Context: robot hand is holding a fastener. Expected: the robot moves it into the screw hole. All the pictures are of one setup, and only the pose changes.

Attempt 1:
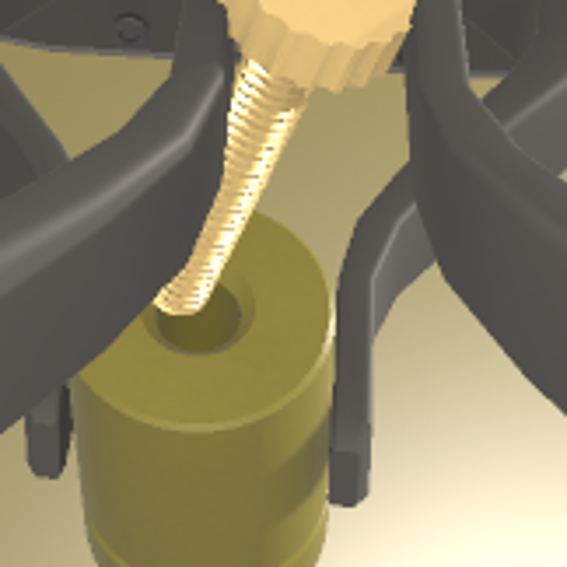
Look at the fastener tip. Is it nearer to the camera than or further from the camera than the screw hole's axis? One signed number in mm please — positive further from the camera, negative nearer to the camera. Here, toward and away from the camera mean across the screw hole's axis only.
-1.8
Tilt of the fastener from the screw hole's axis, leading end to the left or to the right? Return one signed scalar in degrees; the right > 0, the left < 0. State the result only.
-18

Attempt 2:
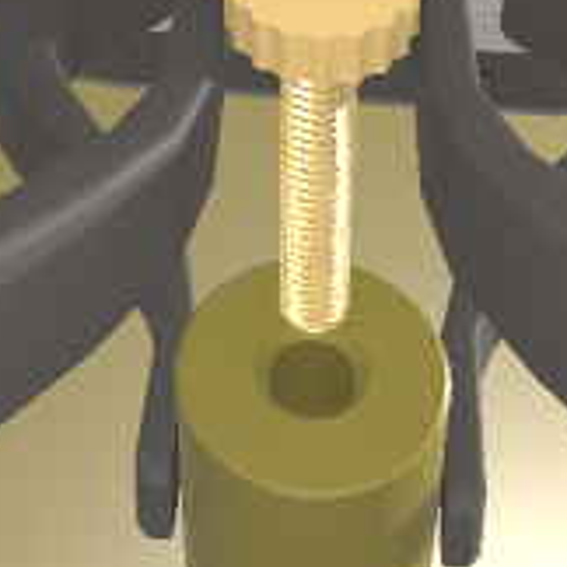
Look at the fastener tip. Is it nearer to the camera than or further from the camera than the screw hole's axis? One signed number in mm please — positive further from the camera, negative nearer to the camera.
0.0
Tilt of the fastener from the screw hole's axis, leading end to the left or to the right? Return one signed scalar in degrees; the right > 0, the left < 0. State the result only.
0

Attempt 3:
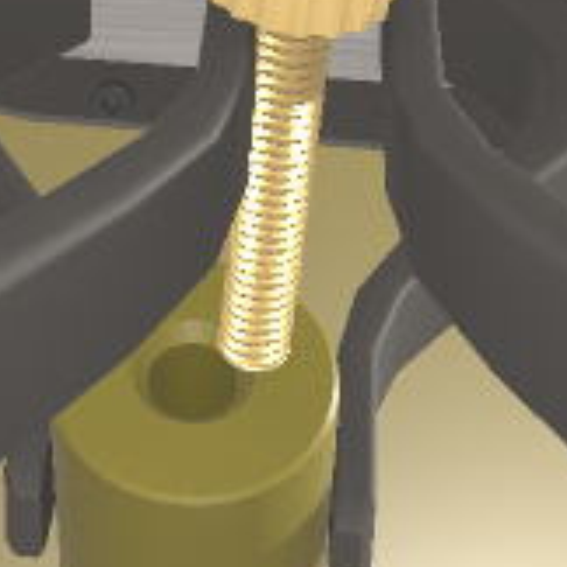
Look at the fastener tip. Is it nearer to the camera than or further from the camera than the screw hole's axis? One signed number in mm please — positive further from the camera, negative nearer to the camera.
-0.2
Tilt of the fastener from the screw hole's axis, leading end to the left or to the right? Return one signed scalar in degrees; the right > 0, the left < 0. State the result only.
-4

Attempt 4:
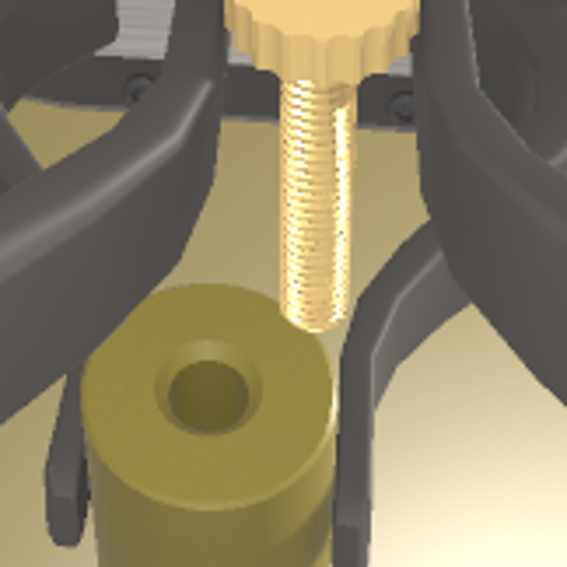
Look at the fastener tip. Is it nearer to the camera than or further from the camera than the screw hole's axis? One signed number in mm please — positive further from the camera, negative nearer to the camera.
-3.6
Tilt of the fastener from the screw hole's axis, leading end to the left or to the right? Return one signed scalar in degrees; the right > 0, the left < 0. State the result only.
0

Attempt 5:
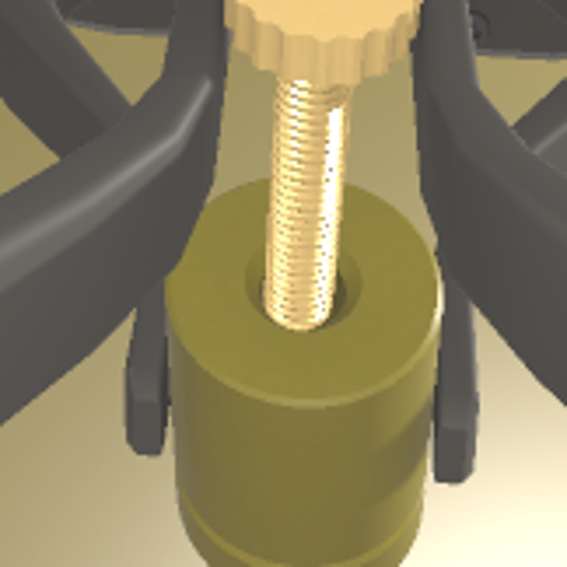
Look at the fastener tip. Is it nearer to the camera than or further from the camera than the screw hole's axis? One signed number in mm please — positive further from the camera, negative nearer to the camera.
-2.8
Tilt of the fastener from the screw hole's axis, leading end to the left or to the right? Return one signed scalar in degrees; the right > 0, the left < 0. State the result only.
-2

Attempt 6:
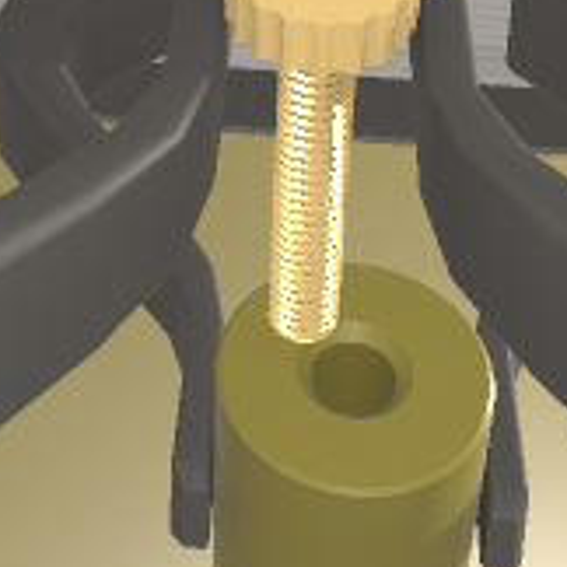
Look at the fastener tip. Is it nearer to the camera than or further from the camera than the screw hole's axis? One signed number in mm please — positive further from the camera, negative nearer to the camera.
-1.3
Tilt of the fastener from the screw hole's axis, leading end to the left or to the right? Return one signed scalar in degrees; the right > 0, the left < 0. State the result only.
0

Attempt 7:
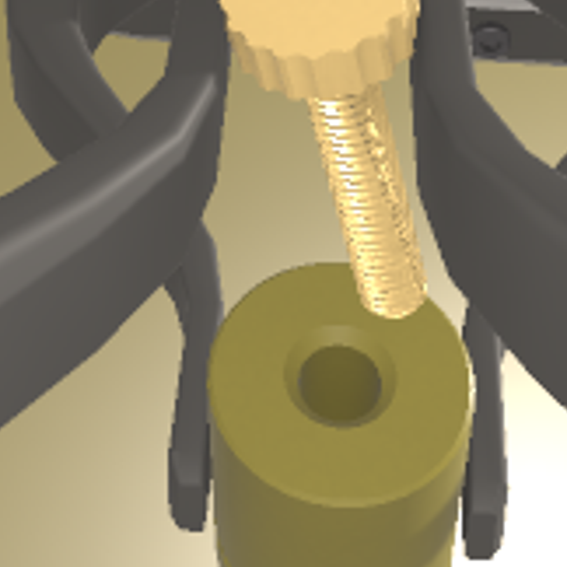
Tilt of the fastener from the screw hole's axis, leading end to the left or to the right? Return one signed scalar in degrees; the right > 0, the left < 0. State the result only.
11

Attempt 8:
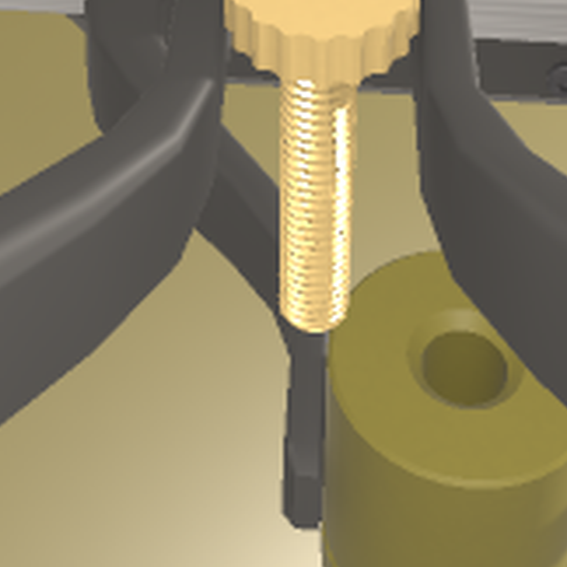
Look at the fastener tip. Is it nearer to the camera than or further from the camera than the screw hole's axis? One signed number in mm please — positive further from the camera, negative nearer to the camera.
-2.2
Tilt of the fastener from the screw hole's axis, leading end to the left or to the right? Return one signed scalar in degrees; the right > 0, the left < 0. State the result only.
0
